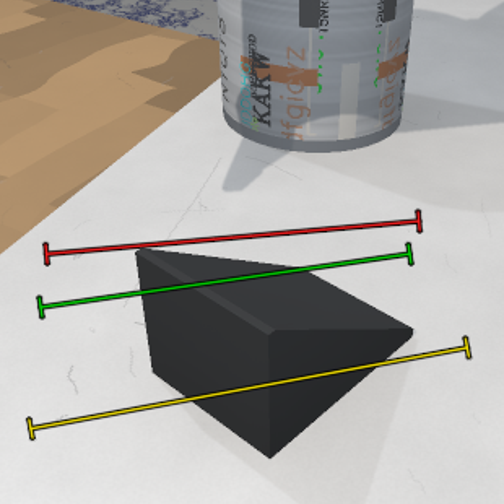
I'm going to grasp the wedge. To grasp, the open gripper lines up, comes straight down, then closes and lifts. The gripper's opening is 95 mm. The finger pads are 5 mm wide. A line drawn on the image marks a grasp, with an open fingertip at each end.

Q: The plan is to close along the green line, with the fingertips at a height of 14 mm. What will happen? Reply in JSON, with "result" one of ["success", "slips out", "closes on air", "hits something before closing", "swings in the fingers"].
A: {"result": "slips out"}
